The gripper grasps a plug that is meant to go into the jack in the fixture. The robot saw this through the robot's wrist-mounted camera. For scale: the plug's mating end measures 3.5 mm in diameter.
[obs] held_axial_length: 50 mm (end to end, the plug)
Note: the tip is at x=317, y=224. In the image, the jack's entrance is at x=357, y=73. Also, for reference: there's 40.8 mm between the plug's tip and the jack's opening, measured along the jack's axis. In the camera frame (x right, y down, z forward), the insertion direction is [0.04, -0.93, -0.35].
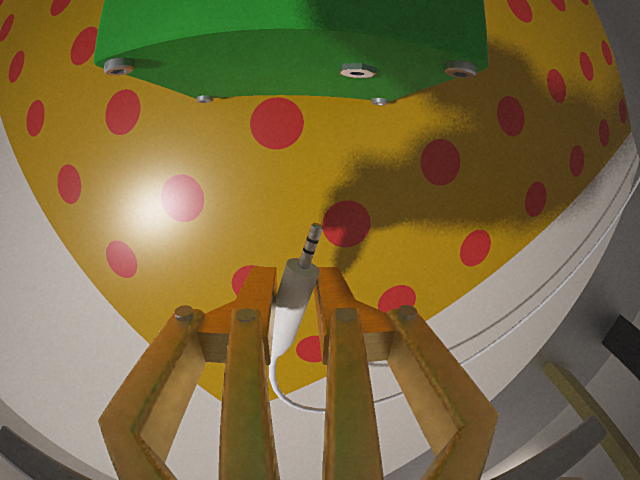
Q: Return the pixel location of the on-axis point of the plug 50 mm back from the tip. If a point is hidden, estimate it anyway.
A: x=275, y=348
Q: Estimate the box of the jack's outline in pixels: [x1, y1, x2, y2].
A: [349, 71, 364, 75]
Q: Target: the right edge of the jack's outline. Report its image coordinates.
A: x=364, y=74
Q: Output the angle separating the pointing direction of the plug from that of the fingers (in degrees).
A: 92°
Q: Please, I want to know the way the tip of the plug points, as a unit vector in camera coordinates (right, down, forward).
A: [0.31, -0.89, -0.34]
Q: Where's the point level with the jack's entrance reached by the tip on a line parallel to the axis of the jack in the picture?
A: x=323, y=75
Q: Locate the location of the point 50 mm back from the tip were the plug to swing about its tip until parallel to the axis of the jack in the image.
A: x=313, y=354
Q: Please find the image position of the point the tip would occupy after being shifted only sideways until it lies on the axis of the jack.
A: x=348, y=231
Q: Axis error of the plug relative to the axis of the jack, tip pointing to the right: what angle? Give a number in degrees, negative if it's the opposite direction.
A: 16
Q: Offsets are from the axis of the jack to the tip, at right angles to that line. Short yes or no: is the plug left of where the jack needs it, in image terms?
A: Yes
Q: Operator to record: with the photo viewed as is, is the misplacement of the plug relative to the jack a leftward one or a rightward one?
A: Leftward
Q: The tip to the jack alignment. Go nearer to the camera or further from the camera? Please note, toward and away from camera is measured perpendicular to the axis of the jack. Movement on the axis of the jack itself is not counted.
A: Nearer
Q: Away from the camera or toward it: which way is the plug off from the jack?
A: away
